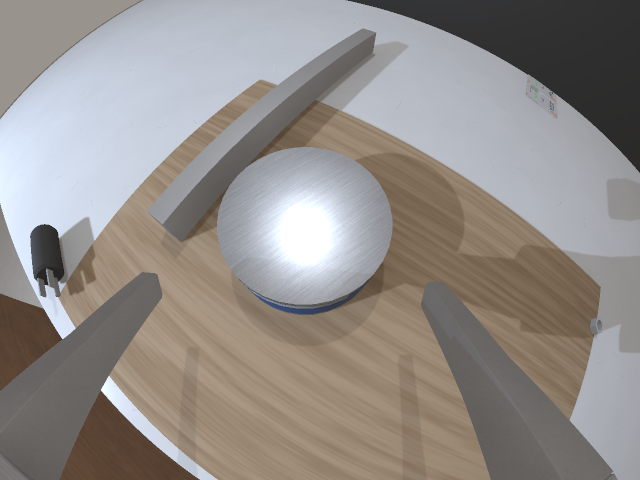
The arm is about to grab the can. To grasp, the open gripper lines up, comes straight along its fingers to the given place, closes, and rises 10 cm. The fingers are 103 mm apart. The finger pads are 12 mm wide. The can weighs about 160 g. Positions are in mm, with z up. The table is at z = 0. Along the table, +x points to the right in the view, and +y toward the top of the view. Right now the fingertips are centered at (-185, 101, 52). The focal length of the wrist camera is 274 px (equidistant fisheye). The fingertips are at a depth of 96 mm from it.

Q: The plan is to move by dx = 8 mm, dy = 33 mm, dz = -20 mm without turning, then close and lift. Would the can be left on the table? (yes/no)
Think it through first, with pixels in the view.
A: Open fingertips: (206, 231) and (415, 236)
Their height above the table: 32 mm
Way in: clear.
The fingers overlap it by 11 mm from their tips.
Width at the pads: 83 mm
Once gripped, the pads press on it about 5° from head-on.
Weight: about 160 g
Center of mass: (304, 229)
The pads can hold that.
Answer: no
